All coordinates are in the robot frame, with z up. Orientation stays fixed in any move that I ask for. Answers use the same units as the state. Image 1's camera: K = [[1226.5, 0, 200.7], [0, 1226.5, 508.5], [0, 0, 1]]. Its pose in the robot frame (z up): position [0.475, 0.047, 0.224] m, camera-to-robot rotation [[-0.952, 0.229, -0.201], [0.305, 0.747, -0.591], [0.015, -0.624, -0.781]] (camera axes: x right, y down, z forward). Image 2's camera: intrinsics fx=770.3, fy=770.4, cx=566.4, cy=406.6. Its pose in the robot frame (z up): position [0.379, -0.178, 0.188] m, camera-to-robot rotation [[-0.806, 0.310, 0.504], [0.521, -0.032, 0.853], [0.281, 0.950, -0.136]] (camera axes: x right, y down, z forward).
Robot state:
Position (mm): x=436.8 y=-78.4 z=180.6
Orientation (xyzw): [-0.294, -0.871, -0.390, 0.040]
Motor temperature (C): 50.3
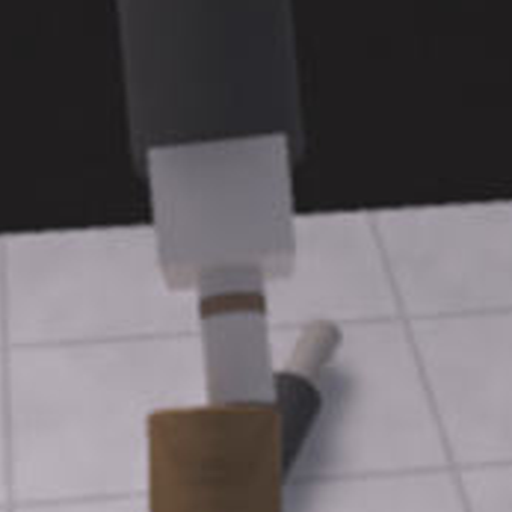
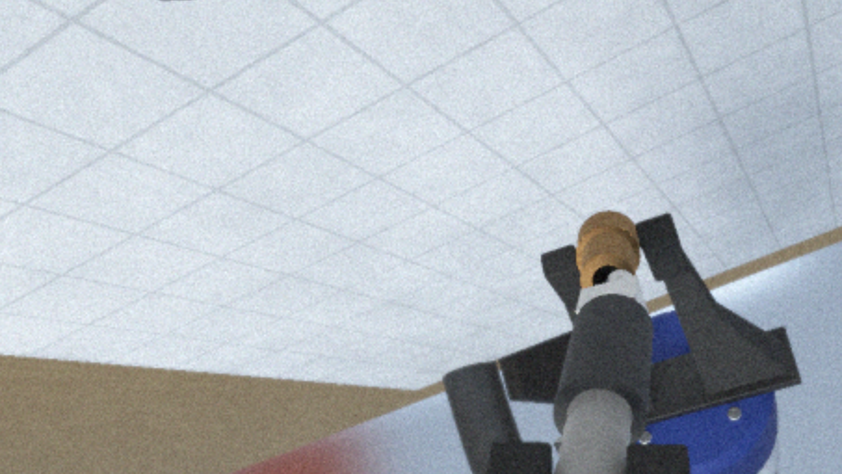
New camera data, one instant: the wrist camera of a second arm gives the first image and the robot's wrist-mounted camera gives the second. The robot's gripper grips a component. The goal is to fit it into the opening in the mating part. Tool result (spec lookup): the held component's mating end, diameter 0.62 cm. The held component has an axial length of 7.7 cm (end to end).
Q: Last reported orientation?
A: [-0.294, -0.871, -0.390, 0.040]
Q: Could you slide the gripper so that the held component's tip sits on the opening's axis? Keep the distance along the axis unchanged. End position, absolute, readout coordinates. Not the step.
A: x=439.0 y=-79.9 z=179.5
